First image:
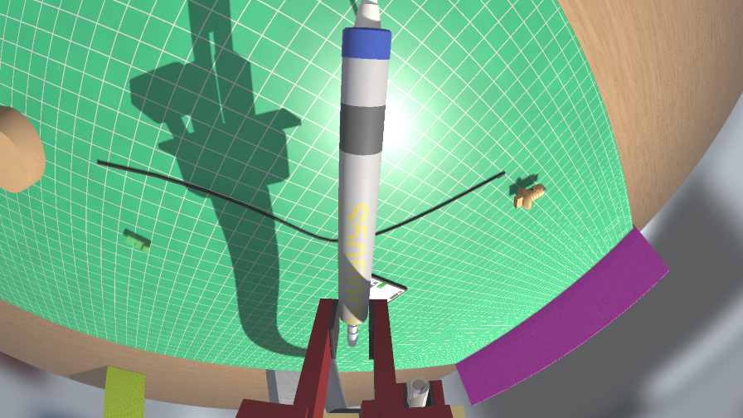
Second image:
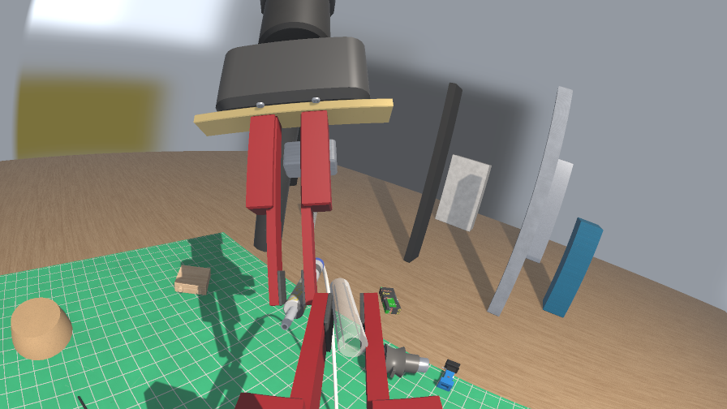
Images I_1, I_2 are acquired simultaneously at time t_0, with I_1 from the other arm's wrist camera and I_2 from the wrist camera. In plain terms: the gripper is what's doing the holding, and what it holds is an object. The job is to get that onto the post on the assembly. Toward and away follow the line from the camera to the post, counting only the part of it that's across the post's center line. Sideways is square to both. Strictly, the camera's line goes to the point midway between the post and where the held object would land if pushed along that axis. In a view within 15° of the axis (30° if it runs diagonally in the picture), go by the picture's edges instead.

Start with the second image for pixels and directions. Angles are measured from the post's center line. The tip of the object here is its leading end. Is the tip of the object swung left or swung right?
It's swung left.

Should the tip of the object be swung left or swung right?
It should be swung right.

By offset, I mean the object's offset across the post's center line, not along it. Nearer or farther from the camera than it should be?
nearer

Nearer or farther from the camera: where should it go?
farther

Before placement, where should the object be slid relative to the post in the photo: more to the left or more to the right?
It should be slid more to the left.

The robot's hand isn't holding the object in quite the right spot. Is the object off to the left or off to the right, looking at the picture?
It's off to the right.
